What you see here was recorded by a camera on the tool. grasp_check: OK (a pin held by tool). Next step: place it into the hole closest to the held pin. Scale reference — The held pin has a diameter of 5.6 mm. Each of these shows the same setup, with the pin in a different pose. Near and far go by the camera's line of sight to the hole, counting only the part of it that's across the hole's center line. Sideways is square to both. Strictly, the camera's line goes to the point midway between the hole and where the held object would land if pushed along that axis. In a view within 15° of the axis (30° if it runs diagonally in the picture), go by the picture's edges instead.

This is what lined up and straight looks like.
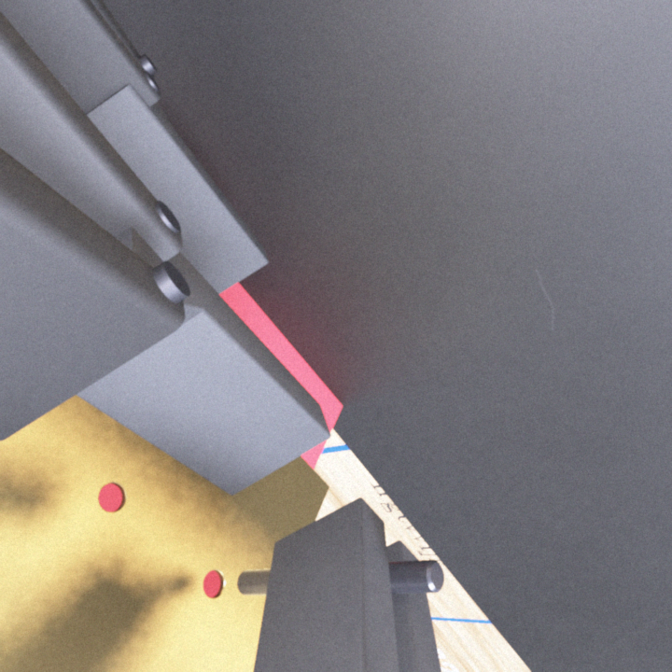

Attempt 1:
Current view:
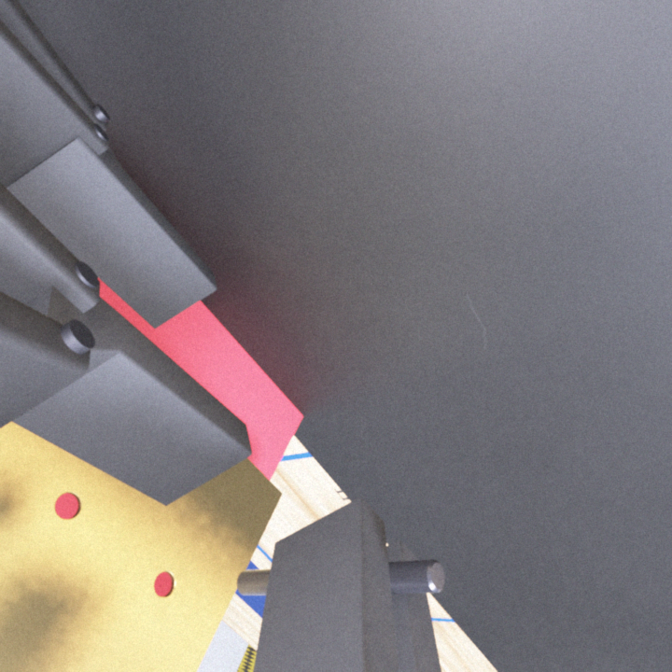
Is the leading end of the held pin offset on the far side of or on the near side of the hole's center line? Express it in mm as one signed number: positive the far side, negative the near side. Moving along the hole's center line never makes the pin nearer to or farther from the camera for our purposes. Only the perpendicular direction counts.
-0.1

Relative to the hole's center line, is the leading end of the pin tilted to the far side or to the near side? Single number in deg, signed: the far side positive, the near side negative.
-0.2
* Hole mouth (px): [164, 584]
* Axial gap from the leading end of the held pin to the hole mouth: 34.0 mm

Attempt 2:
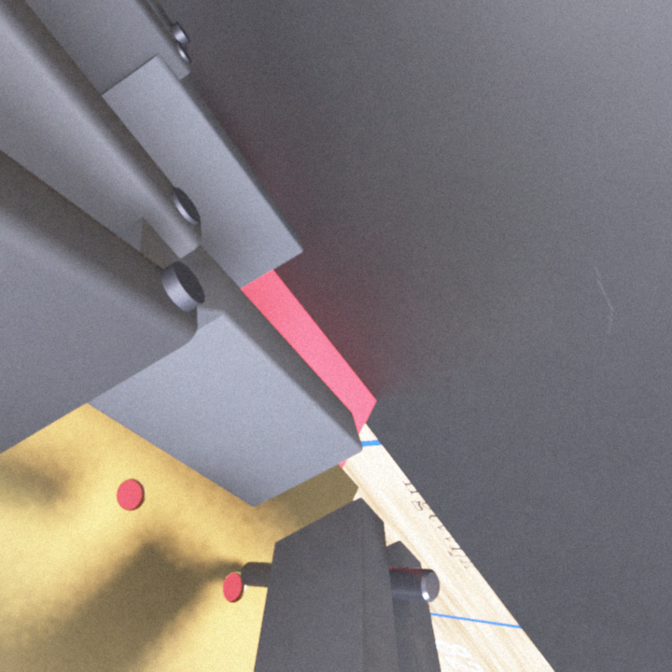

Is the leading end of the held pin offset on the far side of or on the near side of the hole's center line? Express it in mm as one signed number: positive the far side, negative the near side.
1.8

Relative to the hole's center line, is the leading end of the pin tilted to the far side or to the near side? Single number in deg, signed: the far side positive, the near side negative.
0.0
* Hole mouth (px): [234, 587]
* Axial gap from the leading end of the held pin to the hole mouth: 2.4 mm

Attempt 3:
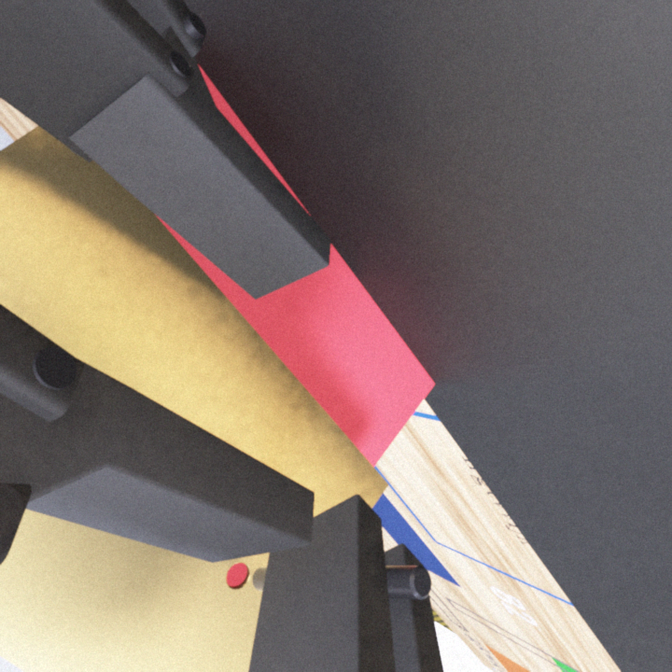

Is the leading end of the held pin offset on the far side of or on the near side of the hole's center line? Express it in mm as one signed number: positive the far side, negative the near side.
0.1
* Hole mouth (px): [238, 575]
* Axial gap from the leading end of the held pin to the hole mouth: 9.0 mm

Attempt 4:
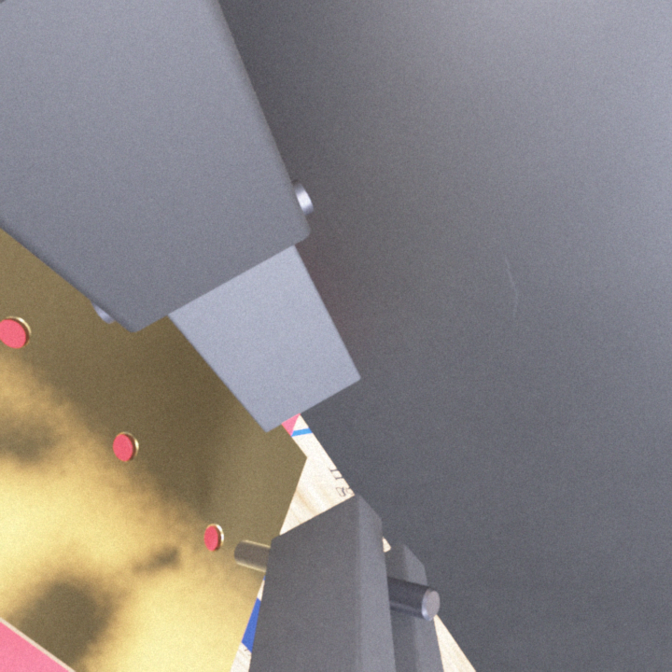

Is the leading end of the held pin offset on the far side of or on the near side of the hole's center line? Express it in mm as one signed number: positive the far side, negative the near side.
-3.5

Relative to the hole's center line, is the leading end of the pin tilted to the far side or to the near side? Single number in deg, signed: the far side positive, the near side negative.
9.6
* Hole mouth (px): [213, 537]
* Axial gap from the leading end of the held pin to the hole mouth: 12.1 mm

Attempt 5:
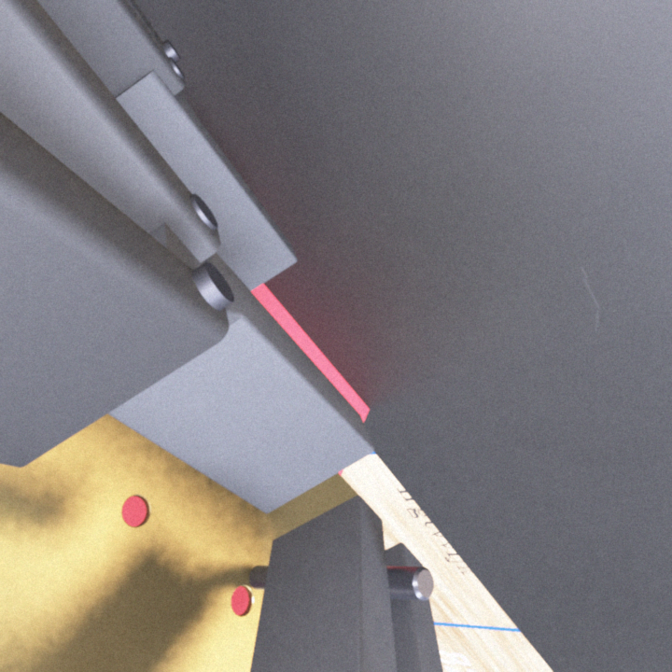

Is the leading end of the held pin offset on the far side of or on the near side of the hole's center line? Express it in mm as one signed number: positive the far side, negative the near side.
3.4

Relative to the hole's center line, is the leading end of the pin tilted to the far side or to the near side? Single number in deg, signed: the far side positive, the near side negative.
6.1
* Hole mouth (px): [242, 600]
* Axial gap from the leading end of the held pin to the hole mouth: 1.0 mm
